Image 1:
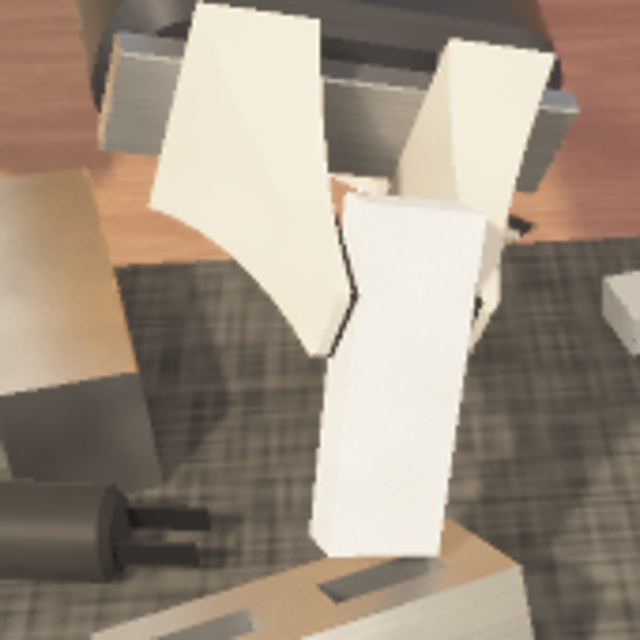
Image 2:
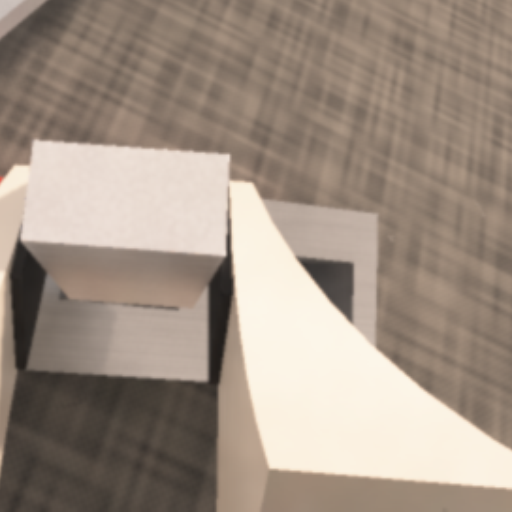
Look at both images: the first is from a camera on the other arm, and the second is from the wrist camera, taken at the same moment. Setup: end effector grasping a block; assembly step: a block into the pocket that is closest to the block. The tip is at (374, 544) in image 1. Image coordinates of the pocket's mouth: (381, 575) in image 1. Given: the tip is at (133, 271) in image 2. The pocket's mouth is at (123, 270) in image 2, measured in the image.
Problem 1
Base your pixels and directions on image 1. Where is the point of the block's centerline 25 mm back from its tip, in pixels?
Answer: (389, 419)
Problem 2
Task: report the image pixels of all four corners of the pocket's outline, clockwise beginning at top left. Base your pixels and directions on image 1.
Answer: (315, 585), (424, 549), (448, 566), (335, 604)
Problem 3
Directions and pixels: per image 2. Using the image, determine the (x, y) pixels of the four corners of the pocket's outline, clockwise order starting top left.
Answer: (67, 230), (184, 243), (179, 310), (59, 299)
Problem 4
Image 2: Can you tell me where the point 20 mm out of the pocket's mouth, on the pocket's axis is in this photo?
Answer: (155, 272)
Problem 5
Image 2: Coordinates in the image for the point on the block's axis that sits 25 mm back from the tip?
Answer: (131, 250)
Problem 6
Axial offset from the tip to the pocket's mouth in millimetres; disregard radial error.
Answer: 6.5 mm
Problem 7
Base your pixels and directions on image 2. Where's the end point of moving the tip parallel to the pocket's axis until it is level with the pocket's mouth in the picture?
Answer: (124, 271)
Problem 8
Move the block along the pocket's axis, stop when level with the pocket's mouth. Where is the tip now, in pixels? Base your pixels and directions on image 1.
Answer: (381, 575)
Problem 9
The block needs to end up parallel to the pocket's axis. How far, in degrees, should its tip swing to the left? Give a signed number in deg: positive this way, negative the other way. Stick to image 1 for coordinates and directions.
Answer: -18.6
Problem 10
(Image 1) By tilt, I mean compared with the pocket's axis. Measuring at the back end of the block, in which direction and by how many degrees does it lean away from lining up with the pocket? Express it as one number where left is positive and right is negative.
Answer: -18.6°
